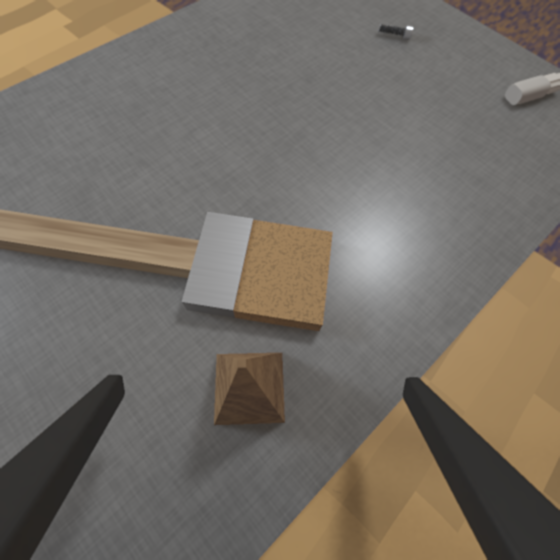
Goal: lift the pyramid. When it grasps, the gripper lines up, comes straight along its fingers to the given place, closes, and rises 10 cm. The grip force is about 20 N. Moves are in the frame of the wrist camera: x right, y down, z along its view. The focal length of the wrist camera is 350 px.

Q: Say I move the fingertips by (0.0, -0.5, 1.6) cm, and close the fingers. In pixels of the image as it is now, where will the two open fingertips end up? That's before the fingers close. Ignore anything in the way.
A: (141, 362) and (391, 364)

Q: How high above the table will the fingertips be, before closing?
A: 2.8 cm

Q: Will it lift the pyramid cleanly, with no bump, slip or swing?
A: Yes
